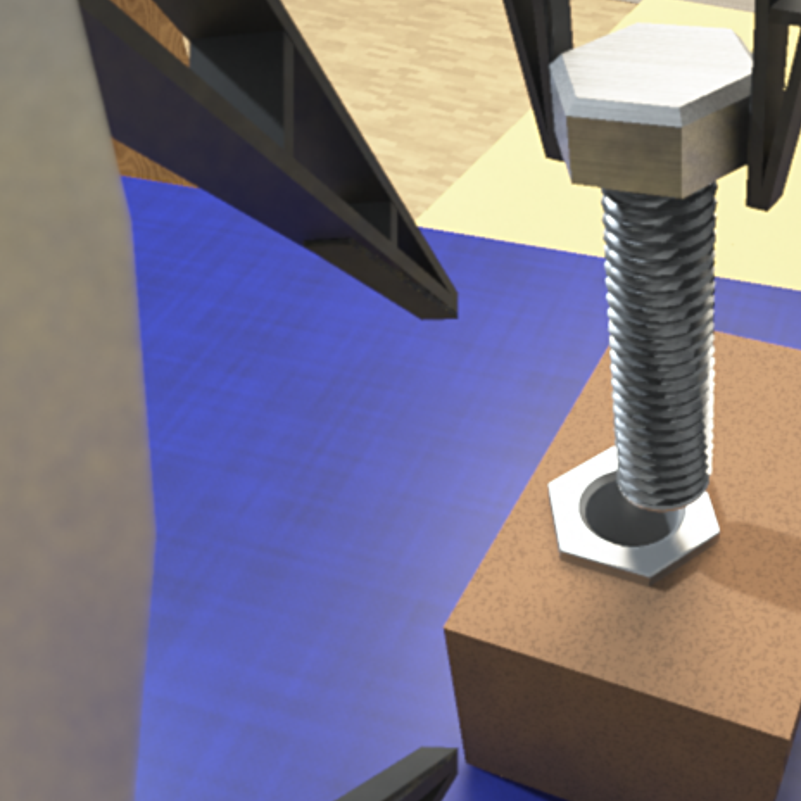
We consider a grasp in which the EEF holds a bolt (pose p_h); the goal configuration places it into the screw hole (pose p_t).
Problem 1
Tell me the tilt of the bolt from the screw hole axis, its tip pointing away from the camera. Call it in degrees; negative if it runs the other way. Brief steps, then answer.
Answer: Tip at (663, 481)
50 mm back along its center line: (660, 279)
If it were straight, that would be at (678, 283)
The difference has a component of 4.2 px farther from the camera
At about 3.31 px/mm, that's 4.2 / 3.31 = 1.3 mm
Its tail end leans asin(1.3 / 50) = 1° that way, so its tip points closer to the camera
Answer: -1

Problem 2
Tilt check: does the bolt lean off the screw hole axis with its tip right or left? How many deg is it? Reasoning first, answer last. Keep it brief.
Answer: Tip at (663, 481)
50 mm back along its center line: (660, 279)
If it were straight, that would be at (678, 283)
The difference has a component of 18.1 px left
At about 5.63 px/mm, that's 18.1 / 5.63 = 3.2 mm
Its tail end leans asin(3.2 / 50) = 4° that way, so its tip points right
Answer: Right, 4°

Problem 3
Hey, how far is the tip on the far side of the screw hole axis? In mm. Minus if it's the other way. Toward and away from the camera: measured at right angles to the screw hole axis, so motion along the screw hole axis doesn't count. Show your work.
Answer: Tip at (663, 481), screw hole at (632, 506)
Gap along the axis ≈ 11.6 mm
Pushed straight in, it lands at (661, 518)
Its miss has a component of 10.1 px closer to the camera
Scale that way ≈ 3.31 px/mm
Offset = 10.1 / 3.31 = 3.1 mm
Answer: -3.1

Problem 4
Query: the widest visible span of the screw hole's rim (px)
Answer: 94 px

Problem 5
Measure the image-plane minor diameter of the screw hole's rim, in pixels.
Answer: 68 px

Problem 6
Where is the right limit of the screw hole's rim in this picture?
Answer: (679, 509)

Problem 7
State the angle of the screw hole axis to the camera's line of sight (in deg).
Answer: 43°

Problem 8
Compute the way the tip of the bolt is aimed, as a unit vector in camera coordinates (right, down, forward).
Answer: [0.09, 0.69, 0.72]

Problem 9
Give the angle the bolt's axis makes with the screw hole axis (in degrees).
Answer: 4°
